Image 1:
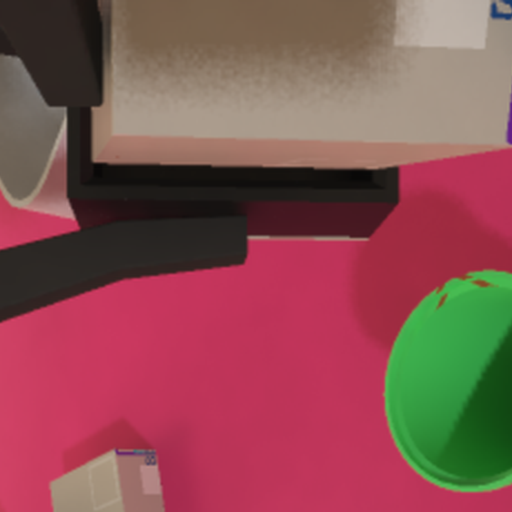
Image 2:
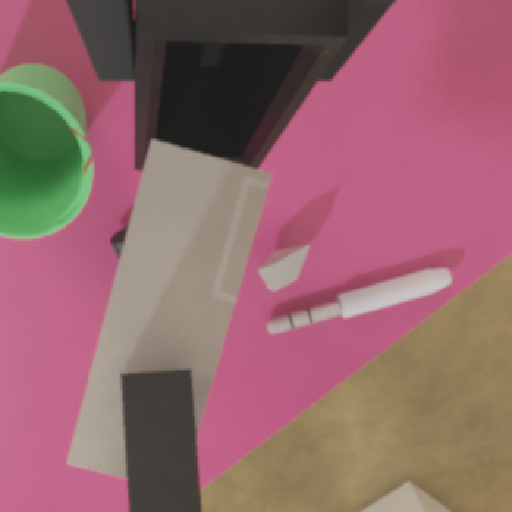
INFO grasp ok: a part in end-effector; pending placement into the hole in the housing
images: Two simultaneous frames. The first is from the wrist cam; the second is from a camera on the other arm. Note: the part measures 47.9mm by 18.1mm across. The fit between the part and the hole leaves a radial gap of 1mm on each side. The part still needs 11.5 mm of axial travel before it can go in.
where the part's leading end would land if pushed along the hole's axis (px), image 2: (198, 121)
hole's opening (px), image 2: (212, 121)
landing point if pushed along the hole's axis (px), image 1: (235, 132)
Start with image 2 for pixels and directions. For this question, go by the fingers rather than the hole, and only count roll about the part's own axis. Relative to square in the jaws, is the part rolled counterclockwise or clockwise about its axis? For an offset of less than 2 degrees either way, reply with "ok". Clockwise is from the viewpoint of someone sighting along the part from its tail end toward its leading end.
ok
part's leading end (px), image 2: (198, 183)
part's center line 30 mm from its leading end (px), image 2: (156, 339)
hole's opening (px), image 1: (234, 116)
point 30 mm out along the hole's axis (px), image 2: (213, 283)
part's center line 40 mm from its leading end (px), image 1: (306, 65)
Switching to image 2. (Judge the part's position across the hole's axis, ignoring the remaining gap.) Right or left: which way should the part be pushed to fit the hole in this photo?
It should be pushed to the right.
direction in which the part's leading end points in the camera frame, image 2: [0.26, -0.96, -0.11]
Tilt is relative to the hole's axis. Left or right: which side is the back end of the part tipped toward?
Left
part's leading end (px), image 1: (239, 105)
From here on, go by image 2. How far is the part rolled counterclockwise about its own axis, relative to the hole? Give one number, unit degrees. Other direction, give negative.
1
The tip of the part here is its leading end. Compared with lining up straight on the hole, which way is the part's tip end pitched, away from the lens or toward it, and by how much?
Toward the lens, 6°
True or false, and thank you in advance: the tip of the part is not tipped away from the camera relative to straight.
True
